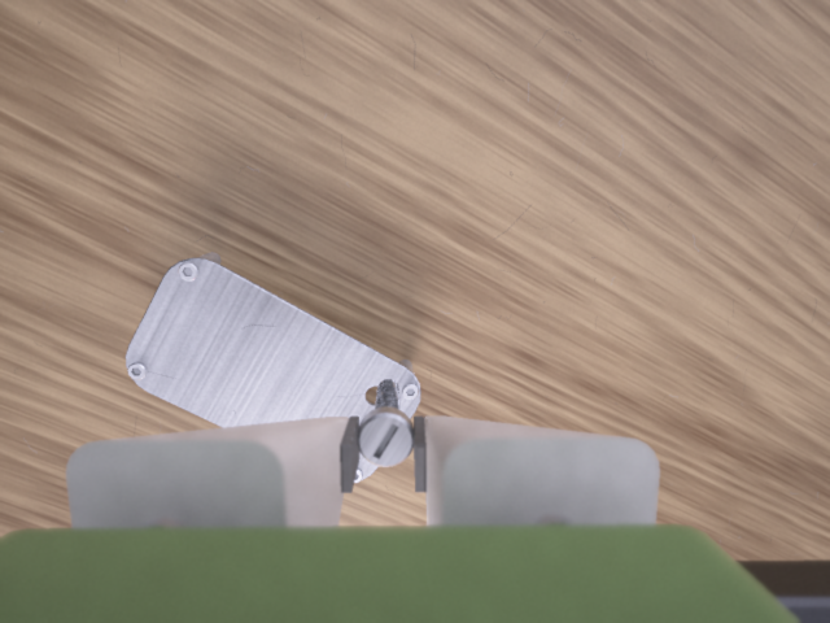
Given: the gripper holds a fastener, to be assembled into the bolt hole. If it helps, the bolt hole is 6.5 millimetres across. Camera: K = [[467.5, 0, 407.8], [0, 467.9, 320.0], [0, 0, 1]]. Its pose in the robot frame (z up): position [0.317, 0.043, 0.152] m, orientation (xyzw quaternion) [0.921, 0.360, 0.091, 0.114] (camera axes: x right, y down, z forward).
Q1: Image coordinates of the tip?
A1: (388, 389)
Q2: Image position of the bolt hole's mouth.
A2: (375, 396)
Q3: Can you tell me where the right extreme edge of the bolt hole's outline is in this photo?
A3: (386, 395)
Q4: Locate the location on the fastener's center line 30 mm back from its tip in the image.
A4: (386, 435)
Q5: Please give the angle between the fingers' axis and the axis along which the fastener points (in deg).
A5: 2 degrees
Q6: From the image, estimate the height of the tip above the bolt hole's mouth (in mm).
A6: 17.0 mm
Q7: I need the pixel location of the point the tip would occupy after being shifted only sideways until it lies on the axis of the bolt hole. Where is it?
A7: (376, 423)
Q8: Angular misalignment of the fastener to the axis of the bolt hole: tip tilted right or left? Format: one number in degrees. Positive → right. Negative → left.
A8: 3
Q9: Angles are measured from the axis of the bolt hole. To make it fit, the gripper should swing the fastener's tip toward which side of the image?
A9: Left
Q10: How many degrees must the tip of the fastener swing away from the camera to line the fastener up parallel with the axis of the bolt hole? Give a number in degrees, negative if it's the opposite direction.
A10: -6
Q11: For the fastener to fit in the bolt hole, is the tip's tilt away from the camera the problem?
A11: Yes
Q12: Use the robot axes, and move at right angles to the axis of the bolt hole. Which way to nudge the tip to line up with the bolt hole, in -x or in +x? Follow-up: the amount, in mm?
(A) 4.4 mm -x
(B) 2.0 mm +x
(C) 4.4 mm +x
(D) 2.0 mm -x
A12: C
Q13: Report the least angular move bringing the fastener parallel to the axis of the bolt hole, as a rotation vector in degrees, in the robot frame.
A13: [2, 7, 0]
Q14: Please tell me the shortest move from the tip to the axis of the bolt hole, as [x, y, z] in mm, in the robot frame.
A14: [4.4, -9.5, 0.0]
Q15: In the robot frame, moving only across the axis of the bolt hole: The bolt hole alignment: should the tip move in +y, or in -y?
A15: -y
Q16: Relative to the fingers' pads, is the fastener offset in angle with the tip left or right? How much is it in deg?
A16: Left, 1 degree
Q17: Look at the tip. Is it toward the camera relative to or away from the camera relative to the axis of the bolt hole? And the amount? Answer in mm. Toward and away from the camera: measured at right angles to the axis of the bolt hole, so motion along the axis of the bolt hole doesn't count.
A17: Toward, 9.7 mm
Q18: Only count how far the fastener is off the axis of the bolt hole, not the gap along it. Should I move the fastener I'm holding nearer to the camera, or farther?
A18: I should move it farther.
